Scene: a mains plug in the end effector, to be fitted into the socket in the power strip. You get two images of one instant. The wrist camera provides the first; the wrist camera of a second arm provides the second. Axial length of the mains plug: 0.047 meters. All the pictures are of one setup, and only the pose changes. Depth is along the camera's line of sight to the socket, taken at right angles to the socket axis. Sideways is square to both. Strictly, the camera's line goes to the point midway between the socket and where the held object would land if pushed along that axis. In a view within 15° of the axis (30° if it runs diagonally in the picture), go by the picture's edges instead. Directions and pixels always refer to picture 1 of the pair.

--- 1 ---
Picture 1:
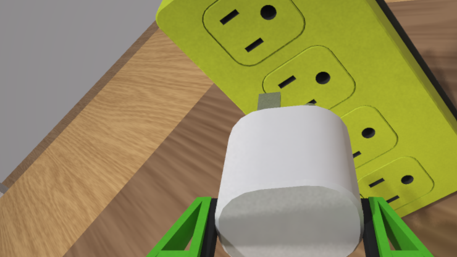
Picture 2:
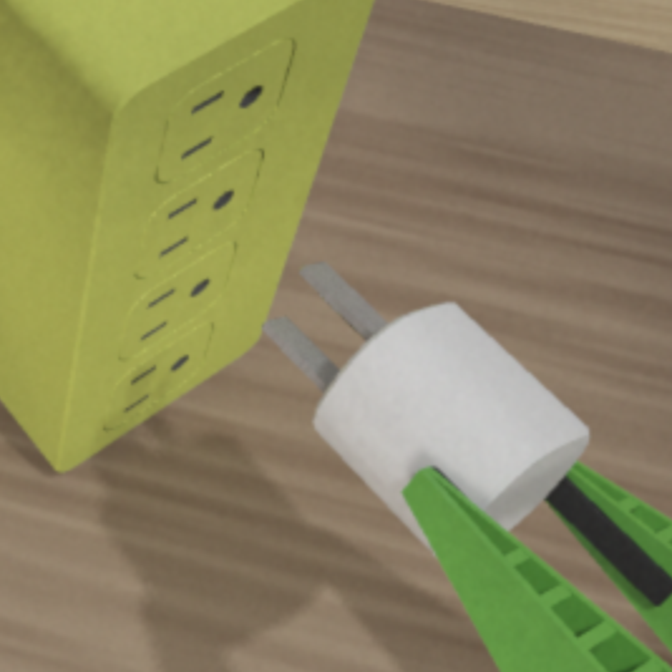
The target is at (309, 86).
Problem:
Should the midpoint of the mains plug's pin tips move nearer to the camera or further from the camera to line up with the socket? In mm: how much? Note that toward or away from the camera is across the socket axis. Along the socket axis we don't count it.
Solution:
9.5 mm further
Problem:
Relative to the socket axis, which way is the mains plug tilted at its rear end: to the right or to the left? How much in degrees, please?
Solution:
1° left
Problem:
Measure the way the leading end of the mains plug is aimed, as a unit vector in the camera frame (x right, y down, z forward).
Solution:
[0.00, -0.54, 0.84]
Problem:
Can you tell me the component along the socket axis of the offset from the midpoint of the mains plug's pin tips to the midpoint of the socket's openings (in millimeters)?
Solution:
27.1

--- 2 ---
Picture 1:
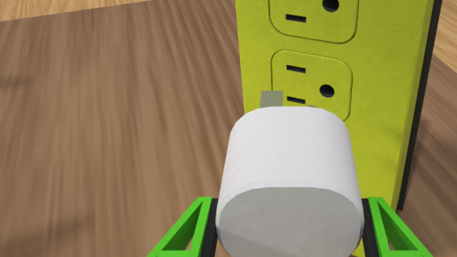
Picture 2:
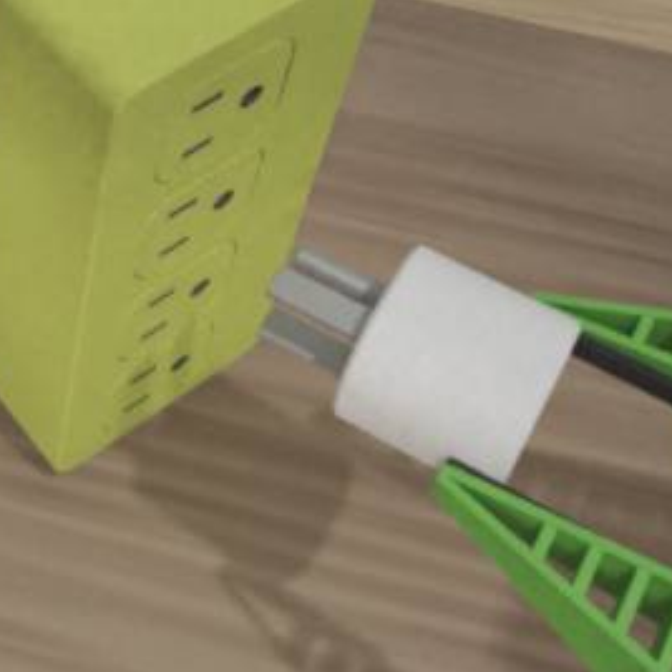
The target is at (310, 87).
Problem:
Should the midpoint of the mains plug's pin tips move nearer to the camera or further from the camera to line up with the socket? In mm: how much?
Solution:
4.6 mm further
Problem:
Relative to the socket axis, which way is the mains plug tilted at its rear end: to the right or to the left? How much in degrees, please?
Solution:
17° right
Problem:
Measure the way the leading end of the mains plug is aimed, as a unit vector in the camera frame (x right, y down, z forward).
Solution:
[0.00, -0.54, 0.84]
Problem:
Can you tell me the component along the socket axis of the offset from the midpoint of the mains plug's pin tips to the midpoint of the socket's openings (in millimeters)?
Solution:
20.7

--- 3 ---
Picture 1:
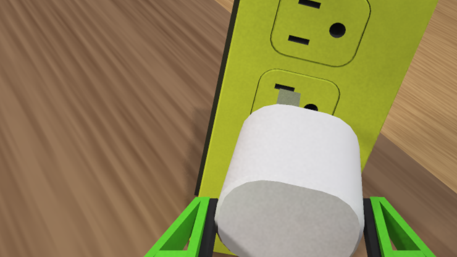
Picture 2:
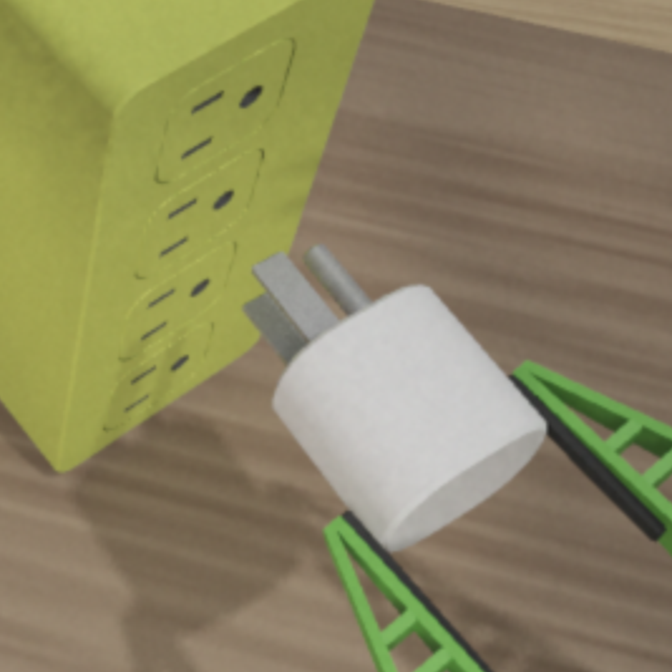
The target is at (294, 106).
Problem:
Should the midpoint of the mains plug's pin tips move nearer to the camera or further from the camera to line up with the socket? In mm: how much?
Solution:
10.7 mm further
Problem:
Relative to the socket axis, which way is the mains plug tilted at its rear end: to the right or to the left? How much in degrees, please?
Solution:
5° left
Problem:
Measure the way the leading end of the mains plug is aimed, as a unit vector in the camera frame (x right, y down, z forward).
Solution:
[0.09, -0.51, 0.86]
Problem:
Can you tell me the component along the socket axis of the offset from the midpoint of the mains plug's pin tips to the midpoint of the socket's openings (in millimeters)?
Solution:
21.1

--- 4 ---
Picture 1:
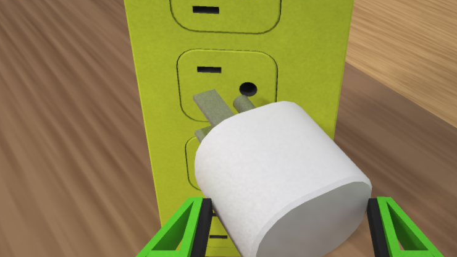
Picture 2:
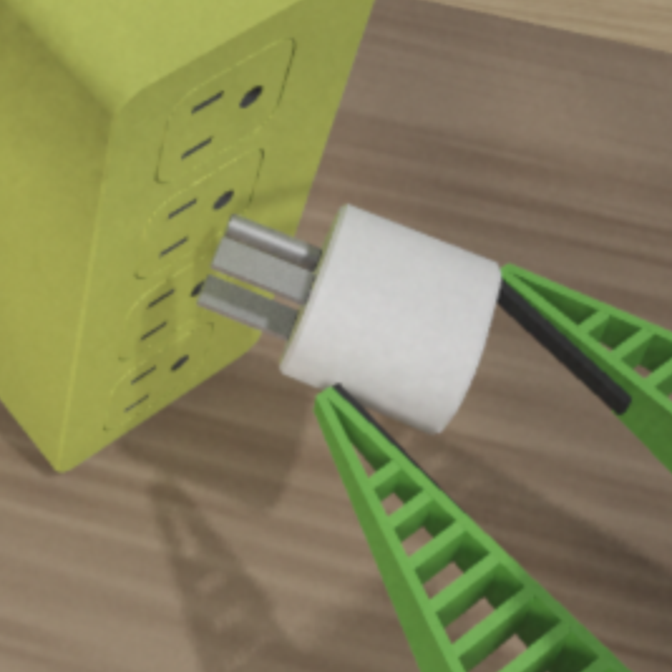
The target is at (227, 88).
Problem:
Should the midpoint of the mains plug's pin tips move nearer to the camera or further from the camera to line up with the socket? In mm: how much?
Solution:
1.4 mm nearer
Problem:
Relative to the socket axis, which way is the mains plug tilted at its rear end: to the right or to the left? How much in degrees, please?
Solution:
31° right
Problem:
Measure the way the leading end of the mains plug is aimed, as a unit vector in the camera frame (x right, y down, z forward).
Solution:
[-0.53, -0.57, 0.62]
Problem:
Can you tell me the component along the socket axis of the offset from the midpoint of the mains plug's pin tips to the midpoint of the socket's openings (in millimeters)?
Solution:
6.9

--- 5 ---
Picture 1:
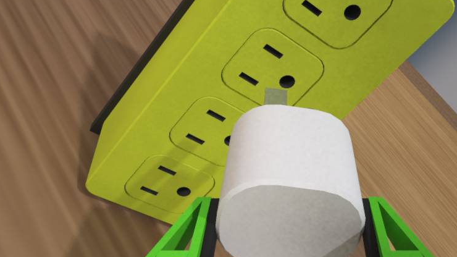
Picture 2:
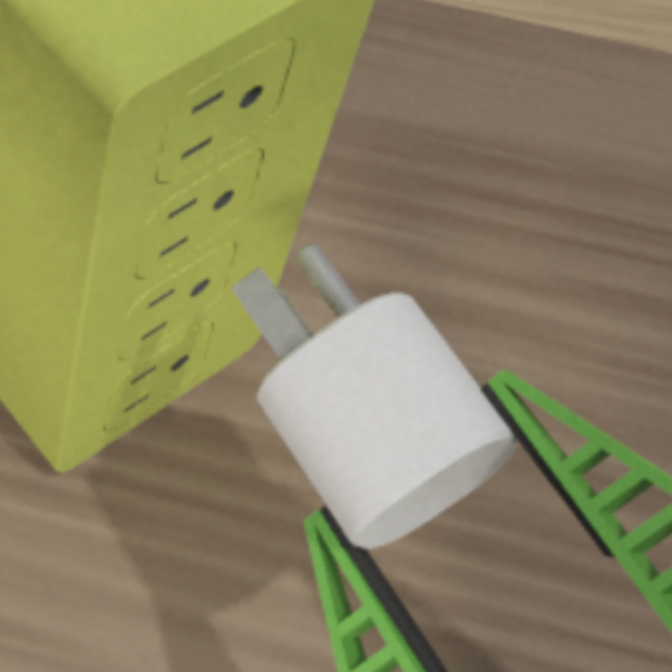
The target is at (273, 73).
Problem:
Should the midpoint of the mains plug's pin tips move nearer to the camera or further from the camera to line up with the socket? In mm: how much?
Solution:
2.7 mm nearer
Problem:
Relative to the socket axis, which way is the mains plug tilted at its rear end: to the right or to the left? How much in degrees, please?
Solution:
6° left
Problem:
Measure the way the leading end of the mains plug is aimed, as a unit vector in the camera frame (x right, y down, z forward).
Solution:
[0.00, -0.54, 0.84]
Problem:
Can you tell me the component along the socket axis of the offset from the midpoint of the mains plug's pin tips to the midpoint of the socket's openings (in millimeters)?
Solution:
17.3

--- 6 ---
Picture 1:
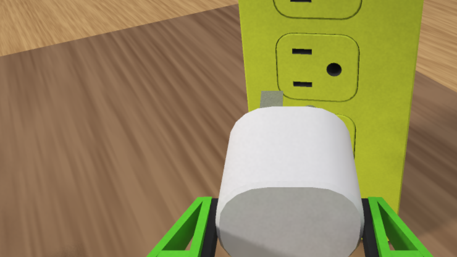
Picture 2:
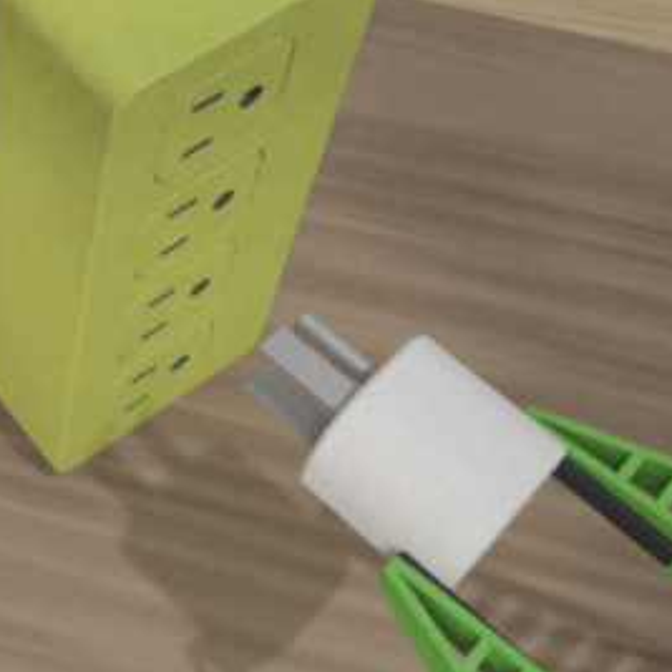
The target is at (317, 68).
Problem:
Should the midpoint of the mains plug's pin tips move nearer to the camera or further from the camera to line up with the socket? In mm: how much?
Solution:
1.4 mm nearer
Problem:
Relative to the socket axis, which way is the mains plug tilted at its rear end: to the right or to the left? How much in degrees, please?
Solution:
9° right
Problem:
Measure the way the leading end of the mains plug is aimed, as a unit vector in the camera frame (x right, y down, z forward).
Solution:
[0.00, -0.54, 0.84]
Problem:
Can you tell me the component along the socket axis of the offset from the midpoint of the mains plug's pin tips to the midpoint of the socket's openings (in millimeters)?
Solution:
27.5
